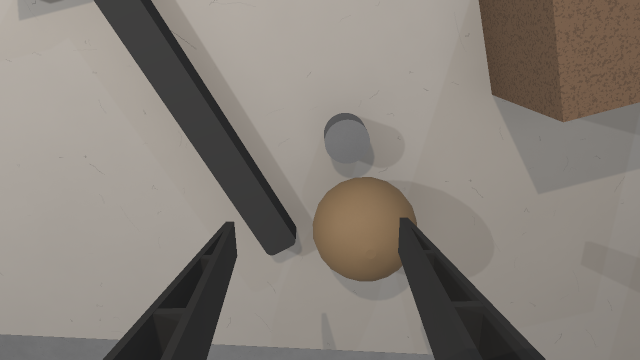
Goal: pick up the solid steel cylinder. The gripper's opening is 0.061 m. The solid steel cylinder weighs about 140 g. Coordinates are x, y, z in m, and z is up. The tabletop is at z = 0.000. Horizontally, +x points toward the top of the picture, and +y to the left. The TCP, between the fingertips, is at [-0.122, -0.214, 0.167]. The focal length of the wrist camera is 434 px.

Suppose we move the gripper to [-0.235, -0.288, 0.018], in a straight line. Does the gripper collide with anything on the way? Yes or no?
Yes

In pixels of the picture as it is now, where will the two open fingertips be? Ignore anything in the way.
[371, 278] and [448, 276]

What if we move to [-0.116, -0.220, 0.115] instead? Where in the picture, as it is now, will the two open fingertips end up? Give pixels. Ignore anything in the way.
[264, 176] and [390, 174]

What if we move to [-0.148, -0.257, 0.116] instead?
[340, 236] and [460, 234]

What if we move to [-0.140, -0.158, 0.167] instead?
[91, 280] and [250, 276]

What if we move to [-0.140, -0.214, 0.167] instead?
[238, 280] and [396, 276]

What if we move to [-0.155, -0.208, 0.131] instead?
[238, 265] and [366, 262]

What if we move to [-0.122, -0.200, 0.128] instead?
[218, 199] and [351, 196]

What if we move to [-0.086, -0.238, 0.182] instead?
[296, 157] and [489, 153]

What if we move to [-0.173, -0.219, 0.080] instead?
[274, 246] and [375, 244]
